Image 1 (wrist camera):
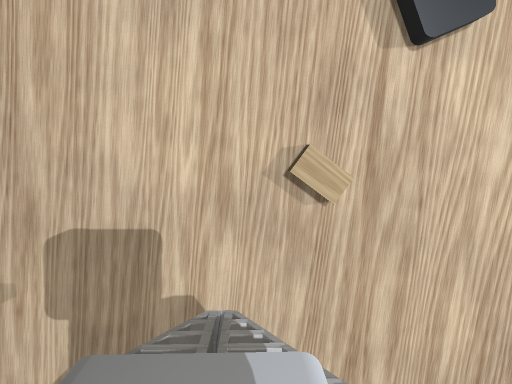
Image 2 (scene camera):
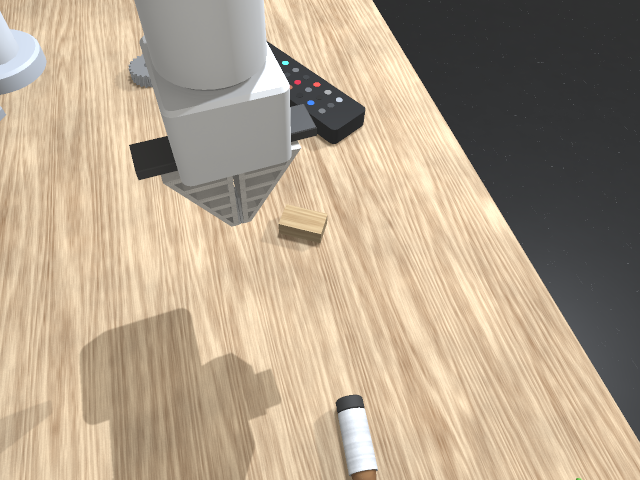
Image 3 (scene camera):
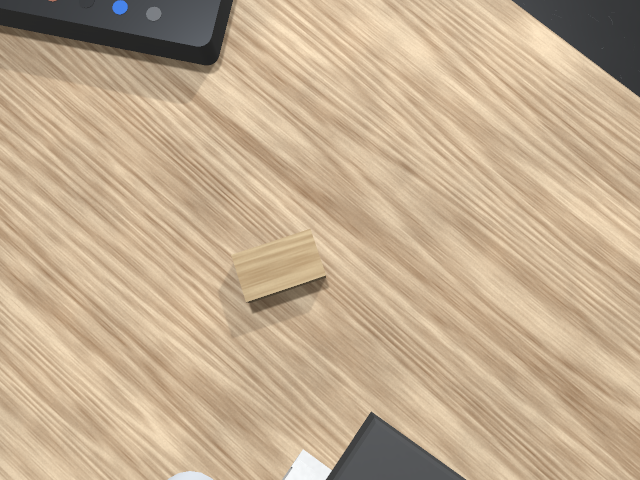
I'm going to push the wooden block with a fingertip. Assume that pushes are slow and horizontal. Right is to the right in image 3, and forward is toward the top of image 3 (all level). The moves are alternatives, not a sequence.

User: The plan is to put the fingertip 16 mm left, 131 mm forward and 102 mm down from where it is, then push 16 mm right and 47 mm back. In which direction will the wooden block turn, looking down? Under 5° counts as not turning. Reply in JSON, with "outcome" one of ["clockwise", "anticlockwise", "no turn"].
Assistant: {"outcome": "clockwise"}

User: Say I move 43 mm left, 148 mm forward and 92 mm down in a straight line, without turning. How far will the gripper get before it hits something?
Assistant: All the way

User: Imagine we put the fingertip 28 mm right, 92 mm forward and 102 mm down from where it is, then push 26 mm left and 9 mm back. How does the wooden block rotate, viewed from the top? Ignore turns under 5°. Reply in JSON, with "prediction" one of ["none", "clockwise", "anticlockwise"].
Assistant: {"prediction": "none"}

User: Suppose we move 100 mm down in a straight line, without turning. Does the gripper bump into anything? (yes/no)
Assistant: no

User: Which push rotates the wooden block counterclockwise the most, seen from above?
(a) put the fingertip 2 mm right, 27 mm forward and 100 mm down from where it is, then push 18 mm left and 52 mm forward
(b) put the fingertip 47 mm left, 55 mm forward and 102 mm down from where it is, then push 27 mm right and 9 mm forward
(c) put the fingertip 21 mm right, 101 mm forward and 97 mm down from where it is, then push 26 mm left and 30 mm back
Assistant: (b)

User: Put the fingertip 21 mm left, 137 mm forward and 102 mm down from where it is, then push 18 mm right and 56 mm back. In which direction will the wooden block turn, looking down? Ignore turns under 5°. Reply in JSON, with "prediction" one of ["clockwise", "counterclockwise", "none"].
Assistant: {"prediction": "clockwise"}

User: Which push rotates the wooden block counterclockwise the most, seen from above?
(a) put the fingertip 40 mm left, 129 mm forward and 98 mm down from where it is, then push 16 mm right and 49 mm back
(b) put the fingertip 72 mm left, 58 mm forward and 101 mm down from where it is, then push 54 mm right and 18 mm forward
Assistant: (a)
